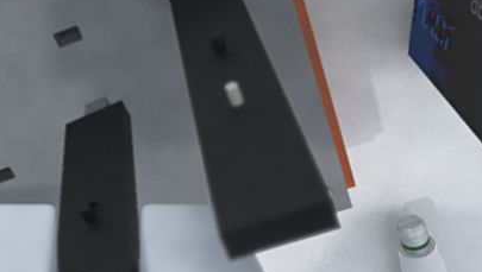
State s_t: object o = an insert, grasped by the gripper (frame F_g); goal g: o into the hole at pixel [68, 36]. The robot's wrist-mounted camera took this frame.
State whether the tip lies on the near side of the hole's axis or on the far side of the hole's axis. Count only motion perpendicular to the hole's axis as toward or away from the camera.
far side

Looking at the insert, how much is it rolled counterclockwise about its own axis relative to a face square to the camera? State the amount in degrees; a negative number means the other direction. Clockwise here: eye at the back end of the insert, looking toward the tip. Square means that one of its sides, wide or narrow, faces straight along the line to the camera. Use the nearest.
27

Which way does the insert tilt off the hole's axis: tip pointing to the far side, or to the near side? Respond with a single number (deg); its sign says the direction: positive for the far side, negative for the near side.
0

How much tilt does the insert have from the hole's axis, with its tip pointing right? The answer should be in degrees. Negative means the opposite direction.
0

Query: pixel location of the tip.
[98, 105]

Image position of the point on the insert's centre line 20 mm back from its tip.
[98, 179]

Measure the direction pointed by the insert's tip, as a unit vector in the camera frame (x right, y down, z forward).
[0.00, -0.54, 0.84]

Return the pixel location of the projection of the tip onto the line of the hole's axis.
[66, 52]

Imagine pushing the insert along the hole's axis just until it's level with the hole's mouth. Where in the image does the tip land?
[98, 88]

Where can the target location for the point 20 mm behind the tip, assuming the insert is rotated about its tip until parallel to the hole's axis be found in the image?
[97, 178]
